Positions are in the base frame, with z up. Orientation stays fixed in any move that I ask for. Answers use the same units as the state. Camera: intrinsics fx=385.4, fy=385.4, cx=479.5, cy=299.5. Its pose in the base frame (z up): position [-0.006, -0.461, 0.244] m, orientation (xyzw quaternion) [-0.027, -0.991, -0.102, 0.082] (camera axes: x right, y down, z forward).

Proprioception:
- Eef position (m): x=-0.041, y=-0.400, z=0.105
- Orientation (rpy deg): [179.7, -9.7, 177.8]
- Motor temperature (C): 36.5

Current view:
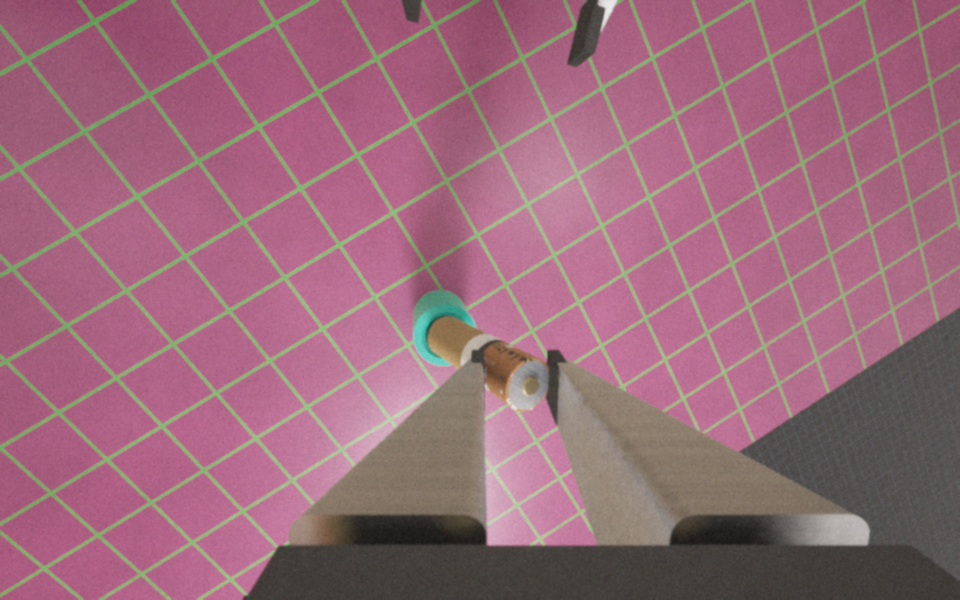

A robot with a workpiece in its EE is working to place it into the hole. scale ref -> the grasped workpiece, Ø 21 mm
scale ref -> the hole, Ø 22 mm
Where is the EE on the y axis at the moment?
-0.400 m
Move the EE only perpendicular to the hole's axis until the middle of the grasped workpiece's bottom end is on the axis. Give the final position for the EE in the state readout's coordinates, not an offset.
x=-0.041, y=-0.398, z=0.105
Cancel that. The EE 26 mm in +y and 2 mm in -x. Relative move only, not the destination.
x=-0.002, y=0.026, z=0.000
